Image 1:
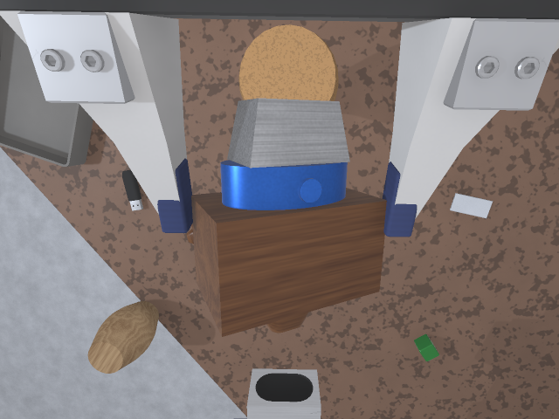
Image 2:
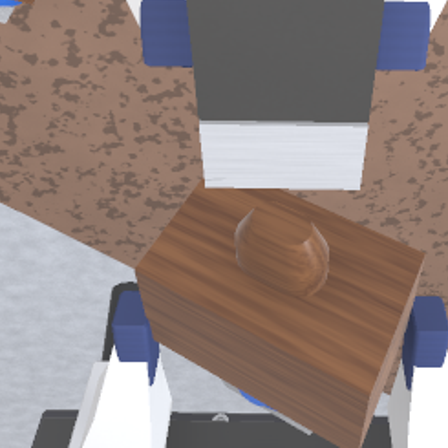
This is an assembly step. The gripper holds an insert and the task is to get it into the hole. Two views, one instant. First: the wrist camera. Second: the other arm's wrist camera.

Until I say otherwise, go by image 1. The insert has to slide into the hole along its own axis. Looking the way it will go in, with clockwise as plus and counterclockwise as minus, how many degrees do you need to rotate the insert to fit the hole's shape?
+27°

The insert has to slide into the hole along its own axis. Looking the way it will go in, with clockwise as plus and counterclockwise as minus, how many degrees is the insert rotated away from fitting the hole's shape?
-27°

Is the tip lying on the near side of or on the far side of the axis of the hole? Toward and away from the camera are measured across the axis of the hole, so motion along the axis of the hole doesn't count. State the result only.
Far side

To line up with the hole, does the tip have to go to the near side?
Yes

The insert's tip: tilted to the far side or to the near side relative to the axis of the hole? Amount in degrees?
0 deg

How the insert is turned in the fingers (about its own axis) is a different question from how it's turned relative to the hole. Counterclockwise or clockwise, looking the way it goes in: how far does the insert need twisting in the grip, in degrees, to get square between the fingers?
clockwise, 27 degrees

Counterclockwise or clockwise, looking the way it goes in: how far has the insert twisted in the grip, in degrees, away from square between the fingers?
counterclockwise, 27 degrees

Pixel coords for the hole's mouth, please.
[284, 386]

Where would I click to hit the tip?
[285, 323]

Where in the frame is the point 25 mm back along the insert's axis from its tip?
[286, 257]

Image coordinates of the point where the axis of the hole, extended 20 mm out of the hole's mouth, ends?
[285, 339]

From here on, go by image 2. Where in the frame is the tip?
[281, 222]

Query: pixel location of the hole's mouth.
[283, 147]

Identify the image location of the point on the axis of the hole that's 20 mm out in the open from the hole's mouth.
[282, 215]

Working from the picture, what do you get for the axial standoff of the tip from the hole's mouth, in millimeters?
25.0

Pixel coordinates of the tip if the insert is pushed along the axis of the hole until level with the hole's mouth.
[282, 139]

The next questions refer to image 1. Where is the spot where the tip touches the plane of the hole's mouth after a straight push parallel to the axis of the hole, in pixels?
[284, 382]
